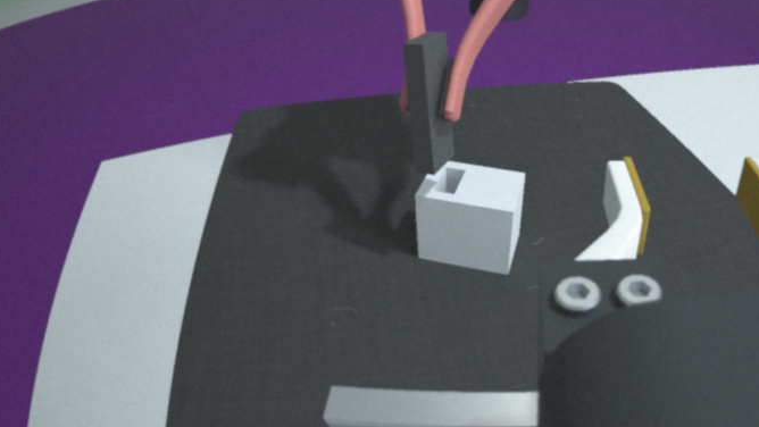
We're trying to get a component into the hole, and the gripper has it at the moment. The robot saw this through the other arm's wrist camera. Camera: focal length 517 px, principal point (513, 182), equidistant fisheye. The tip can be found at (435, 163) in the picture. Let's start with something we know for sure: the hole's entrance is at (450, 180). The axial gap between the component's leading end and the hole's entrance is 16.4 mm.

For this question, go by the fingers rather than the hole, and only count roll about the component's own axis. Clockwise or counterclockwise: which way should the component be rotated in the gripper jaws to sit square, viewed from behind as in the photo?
Counterclockwise
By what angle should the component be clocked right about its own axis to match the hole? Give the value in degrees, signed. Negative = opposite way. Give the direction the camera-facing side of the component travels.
9
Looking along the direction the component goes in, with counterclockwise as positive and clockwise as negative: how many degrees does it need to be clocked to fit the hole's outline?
9°
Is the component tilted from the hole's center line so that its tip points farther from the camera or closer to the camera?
Closer
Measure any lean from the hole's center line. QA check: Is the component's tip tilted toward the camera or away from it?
The tip is tilted 5° toward the camera.
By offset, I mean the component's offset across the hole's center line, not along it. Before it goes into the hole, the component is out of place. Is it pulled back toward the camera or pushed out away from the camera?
Pulled back
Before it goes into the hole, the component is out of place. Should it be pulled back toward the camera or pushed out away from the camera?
Pushed out
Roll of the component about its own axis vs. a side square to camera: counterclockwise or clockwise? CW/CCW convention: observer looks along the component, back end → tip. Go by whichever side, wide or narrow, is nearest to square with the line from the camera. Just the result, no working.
Clockwise
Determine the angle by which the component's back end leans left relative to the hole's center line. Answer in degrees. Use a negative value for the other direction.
4
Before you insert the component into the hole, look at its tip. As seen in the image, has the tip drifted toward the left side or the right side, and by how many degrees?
The right side, 4 degrees
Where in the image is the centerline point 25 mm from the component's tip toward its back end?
(430, 109)
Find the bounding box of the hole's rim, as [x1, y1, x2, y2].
[433, 167, 465, 194]
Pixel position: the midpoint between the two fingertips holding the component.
(428, 116)
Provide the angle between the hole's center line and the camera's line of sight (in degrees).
56
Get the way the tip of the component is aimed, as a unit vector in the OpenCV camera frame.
[0.01, 0.87, 0.50]
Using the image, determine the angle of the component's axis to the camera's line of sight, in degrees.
63
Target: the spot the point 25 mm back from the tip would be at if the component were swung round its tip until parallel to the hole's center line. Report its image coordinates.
(435, 111)
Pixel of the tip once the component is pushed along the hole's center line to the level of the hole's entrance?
(436, 194)
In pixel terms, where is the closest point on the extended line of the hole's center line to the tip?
(450, 149)
